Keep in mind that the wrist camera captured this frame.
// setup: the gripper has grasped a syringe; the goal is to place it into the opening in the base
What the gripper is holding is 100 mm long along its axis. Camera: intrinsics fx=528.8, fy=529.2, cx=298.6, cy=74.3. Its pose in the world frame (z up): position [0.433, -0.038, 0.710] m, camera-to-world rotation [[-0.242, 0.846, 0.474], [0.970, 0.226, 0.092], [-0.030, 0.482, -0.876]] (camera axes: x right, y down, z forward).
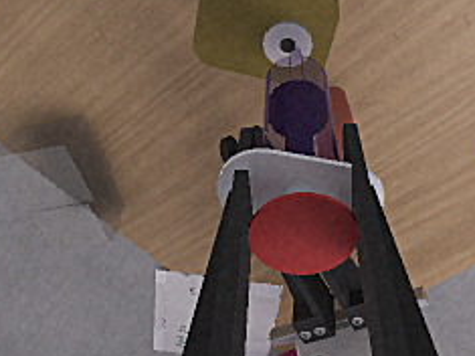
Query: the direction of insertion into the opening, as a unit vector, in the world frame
[0.00, 0.00, -1.00]

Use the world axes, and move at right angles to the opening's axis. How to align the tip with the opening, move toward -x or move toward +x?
-x
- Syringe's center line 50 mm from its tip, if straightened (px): (290,118)
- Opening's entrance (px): (287,45)
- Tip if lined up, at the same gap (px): (287,46)
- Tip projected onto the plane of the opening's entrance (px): (295,50)
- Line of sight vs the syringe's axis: 27.9°
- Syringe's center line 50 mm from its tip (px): (298,121)

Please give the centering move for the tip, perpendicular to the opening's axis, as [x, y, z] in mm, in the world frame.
[-1.5, -3.7, 0.0]
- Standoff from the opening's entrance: 1 mm

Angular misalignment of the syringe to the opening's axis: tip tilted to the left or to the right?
Left

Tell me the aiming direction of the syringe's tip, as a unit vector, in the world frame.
[-0.01, -0.06, -1.00]

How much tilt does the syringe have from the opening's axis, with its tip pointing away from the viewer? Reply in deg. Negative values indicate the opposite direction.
-1.2

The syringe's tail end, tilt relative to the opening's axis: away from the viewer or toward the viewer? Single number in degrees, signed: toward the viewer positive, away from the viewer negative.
-1.2
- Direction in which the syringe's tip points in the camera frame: [-0.03, -0.51, 0.86]
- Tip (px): (295,51)
